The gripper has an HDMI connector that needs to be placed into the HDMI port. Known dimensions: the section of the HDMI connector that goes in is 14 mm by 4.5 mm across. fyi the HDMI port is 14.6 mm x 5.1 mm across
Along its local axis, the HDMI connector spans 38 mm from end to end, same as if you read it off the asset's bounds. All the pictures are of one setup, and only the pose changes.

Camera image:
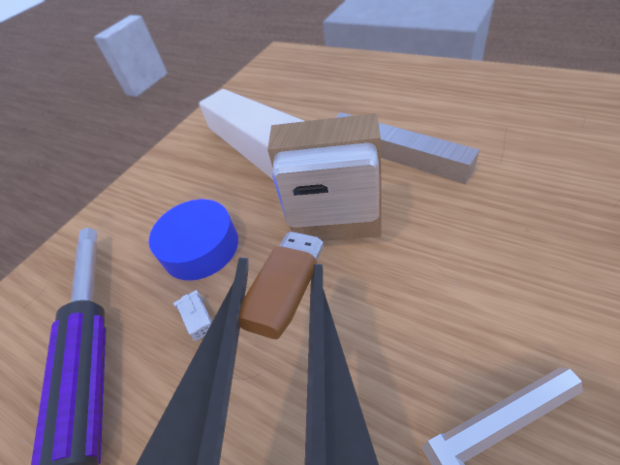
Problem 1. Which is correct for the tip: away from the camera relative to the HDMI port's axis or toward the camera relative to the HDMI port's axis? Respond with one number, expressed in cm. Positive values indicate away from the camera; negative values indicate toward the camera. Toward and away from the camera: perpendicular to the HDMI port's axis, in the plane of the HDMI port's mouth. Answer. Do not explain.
-0.4

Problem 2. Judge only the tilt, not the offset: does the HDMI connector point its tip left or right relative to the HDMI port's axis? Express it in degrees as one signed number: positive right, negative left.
19

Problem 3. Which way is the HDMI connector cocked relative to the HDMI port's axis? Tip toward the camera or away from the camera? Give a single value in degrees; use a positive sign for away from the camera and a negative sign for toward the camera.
4

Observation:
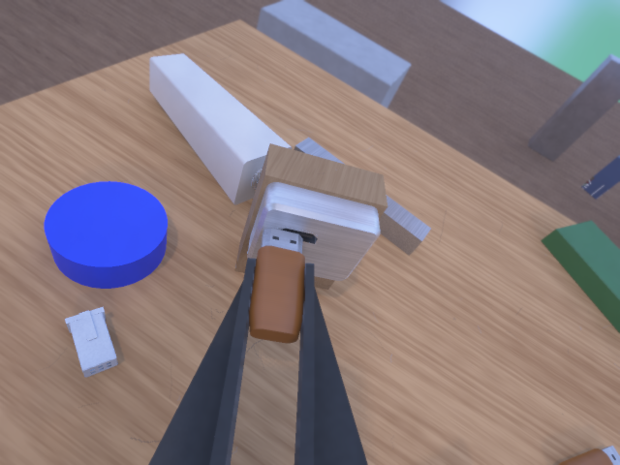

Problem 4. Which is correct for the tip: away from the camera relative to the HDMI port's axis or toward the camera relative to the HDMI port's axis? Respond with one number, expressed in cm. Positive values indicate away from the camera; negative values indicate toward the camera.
0.0

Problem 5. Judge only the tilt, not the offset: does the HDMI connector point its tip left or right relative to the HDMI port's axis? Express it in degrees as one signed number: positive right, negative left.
0

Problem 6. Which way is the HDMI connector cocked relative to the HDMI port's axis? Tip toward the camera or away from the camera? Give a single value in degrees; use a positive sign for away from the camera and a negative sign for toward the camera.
0

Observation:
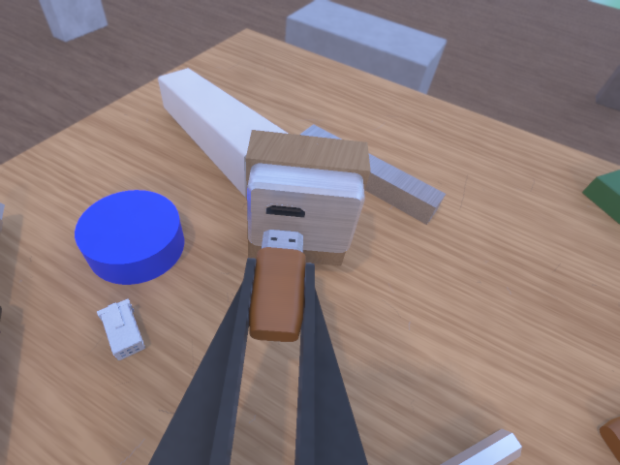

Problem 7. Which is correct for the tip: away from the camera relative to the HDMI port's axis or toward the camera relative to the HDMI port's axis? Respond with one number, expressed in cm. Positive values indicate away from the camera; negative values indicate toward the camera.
0.0

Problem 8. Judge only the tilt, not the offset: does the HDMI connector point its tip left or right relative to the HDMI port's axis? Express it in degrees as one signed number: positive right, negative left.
0

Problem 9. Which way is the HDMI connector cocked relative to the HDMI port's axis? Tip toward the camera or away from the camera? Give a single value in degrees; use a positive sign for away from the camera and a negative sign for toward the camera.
0

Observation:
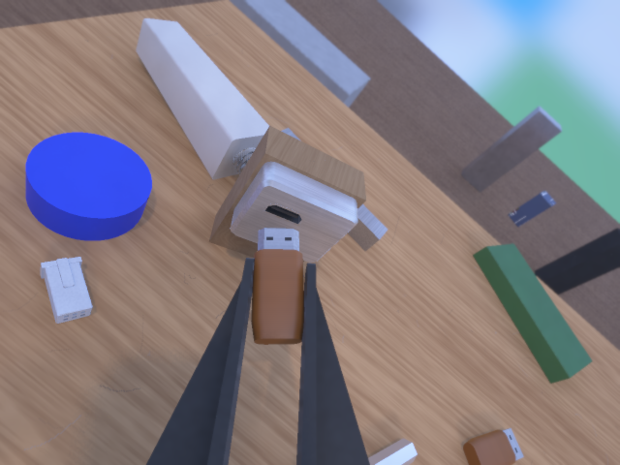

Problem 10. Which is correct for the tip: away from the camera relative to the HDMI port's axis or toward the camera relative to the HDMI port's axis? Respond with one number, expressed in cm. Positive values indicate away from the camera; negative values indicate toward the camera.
-0.6

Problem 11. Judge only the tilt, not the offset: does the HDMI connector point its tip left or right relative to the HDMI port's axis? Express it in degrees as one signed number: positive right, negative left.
-5

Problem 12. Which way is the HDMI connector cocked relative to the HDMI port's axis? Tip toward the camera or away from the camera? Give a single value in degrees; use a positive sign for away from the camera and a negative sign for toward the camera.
-9
